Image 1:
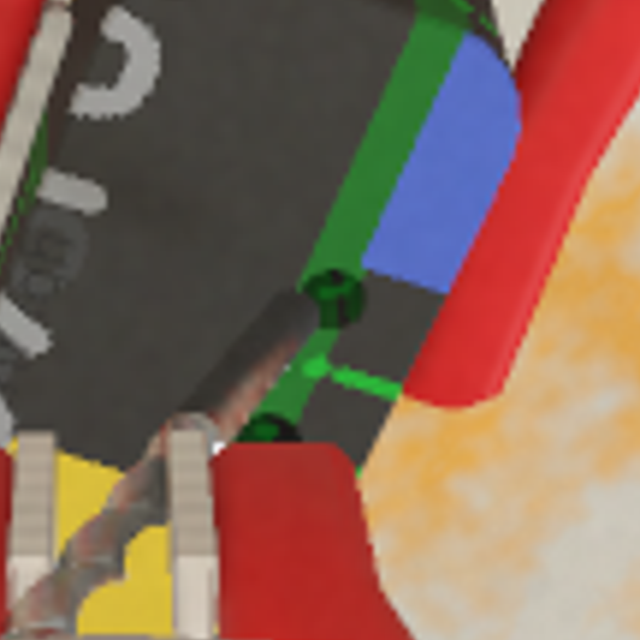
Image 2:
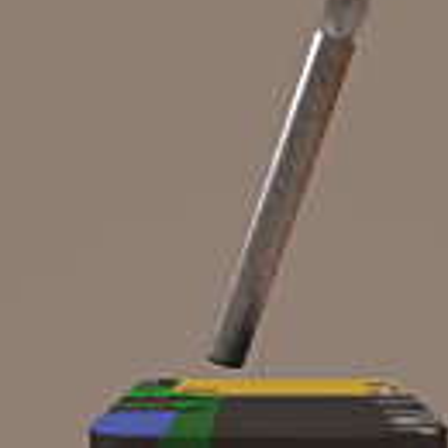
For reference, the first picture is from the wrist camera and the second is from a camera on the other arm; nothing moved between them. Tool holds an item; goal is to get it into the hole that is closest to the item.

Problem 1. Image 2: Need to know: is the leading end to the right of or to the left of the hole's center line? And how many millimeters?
right, 2.9 mm

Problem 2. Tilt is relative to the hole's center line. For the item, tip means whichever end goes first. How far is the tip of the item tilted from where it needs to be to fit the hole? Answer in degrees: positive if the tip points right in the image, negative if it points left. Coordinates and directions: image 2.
-19°

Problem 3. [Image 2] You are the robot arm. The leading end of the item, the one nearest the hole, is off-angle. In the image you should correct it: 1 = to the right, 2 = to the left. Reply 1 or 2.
1

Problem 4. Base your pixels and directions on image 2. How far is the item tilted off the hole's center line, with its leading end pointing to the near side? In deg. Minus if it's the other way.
-9

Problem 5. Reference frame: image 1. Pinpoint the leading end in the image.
(294, 313)

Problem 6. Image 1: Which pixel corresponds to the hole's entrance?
(331, 300)

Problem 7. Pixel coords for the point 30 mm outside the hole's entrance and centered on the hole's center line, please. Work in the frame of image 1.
(368, 568)

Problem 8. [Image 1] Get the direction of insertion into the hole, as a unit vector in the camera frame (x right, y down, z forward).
[0.00, -0.55, 0.83]

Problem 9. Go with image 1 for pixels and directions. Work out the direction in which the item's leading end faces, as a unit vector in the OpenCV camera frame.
[0.27, -0.32, 0.91]

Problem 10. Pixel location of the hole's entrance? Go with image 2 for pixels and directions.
(188, 408)

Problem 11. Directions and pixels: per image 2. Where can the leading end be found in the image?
(222, 363)

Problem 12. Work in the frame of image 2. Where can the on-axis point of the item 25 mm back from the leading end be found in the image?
(327, 62)

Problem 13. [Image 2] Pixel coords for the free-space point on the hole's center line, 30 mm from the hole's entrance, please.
(185, 30)

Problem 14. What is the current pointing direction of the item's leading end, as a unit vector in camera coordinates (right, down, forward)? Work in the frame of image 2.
[-0.33, 0.90, 0.28]

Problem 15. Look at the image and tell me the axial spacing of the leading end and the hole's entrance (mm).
3.8 mm

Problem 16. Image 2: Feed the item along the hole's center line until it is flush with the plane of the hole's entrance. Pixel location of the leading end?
(223, 409)

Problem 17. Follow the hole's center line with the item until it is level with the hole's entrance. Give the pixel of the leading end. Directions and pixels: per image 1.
(291, 284)
